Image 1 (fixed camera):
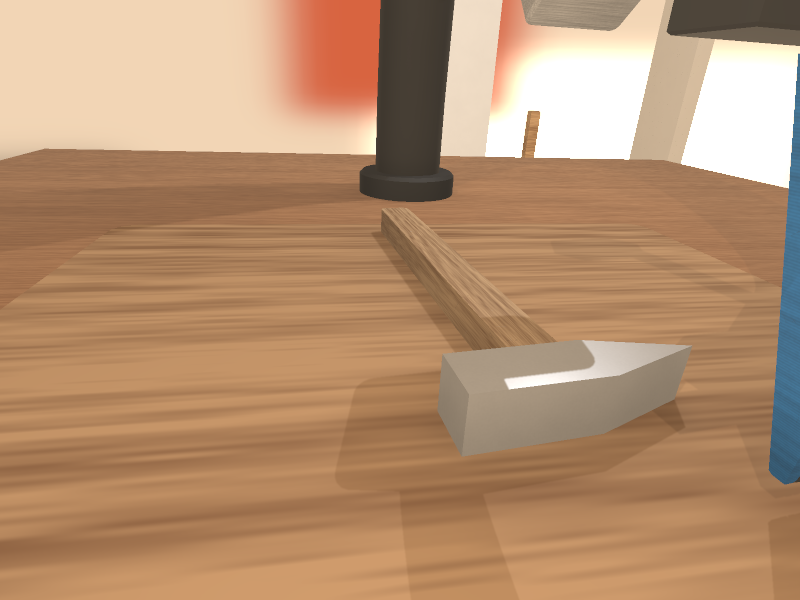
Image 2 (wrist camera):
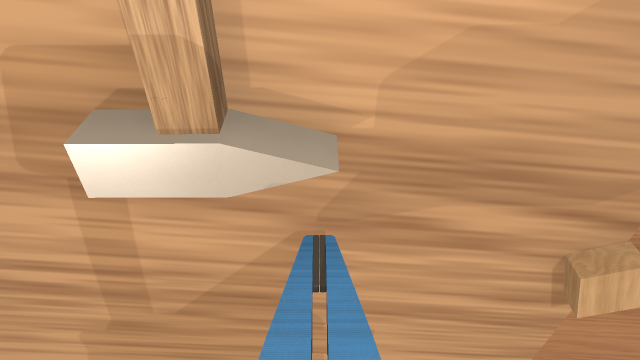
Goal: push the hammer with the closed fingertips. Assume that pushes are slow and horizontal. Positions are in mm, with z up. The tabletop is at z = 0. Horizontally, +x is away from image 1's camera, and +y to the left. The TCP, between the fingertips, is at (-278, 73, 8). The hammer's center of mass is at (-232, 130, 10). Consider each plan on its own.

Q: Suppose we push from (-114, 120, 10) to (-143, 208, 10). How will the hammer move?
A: It slides, and turns counterclockwise by about 30° (seen from above).

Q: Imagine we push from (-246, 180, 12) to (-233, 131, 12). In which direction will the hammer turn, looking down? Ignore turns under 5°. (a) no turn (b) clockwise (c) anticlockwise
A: a

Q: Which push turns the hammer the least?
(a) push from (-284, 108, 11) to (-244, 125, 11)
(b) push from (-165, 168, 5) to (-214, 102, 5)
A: (a)

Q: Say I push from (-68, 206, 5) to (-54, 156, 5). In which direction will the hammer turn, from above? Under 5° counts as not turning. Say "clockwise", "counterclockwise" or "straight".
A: clockwise

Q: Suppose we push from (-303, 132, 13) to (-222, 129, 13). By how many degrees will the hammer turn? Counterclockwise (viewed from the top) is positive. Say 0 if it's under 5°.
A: 0

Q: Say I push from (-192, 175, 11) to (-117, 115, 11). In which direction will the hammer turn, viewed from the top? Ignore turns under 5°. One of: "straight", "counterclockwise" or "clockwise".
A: clockwise

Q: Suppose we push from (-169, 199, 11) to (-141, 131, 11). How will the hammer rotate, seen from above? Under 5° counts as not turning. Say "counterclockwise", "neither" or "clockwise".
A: clockwise

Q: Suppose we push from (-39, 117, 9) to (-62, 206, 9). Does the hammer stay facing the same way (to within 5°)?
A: No.

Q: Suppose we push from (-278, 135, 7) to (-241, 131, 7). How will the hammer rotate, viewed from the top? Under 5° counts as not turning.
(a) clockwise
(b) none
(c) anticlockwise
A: b

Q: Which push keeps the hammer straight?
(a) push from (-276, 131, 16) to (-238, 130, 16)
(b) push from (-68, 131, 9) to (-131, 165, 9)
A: (a)

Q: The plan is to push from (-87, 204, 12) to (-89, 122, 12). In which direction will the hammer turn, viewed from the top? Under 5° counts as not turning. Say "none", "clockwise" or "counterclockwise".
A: clockwise
